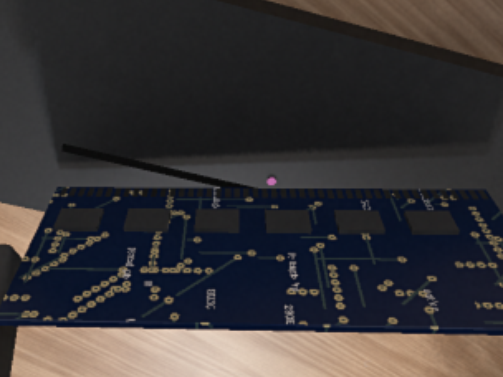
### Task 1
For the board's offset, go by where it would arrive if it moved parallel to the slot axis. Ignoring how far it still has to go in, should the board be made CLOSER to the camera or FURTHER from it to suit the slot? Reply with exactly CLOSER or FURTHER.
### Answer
FURTHER
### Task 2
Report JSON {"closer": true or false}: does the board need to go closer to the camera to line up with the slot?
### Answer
{"closer": false}
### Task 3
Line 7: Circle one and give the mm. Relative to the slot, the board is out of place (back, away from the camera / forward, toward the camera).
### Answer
Forward, toward the camera, 3.9 mm
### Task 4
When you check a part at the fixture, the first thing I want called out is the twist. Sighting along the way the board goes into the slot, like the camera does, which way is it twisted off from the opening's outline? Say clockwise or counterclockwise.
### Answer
counterclockwise
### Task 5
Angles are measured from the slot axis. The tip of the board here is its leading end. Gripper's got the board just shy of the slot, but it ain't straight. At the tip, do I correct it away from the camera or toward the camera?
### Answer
Toward
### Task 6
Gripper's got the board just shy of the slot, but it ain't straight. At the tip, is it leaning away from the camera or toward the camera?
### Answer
Away
